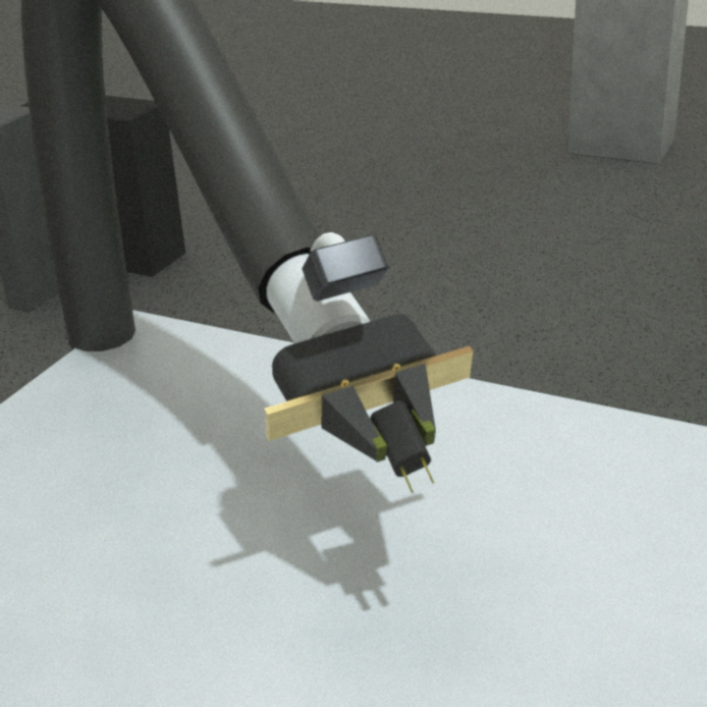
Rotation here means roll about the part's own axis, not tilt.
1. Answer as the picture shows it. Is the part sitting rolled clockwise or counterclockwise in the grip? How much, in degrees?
counterclockwise, 20°

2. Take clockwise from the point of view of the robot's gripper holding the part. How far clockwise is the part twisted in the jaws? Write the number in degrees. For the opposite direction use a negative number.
20

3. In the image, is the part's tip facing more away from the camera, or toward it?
toward

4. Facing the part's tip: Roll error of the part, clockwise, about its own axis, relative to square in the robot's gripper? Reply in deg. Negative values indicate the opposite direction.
-20

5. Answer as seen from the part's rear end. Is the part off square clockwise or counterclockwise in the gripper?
clockwise
